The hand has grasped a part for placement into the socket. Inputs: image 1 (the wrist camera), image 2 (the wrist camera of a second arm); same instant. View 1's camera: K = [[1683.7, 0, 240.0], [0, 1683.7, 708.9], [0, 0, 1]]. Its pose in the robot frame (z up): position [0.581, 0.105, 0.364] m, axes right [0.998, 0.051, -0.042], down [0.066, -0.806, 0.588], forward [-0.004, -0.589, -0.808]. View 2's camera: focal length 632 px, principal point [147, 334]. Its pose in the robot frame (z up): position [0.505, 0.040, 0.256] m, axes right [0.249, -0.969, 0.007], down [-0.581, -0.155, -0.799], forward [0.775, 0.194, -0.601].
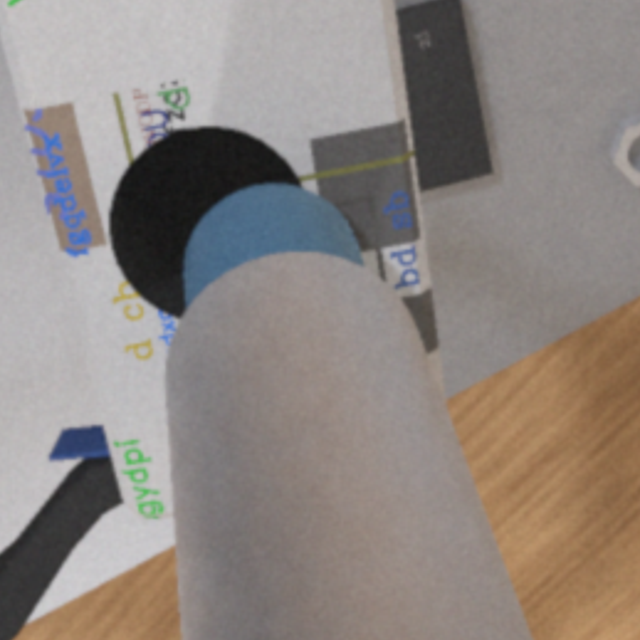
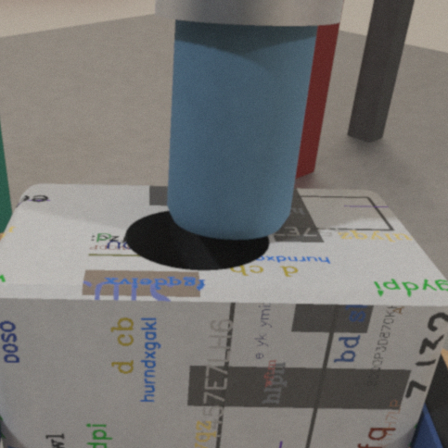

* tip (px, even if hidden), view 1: [270, 264]
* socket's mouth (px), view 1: [210, 228]
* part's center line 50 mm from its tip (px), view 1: [330, 546]
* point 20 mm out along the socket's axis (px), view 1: [210, 317]
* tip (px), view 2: [226, 218]
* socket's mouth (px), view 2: [196, 236]
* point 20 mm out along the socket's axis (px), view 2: [207, 66]
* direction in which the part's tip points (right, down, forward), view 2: [-0.03, 0.86, 0.51]
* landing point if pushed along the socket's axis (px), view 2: [226, 222]
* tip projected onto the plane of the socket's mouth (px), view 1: [270, 262]
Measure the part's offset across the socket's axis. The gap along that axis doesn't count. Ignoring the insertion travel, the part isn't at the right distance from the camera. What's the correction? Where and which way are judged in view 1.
Bring it closer to the camera.
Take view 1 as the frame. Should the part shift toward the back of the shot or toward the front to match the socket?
Toward the front
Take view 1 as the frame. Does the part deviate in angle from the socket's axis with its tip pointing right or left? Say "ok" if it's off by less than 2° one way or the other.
left
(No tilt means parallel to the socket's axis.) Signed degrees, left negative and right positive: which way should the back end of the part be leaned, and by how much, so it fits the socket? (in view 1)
-2.8°
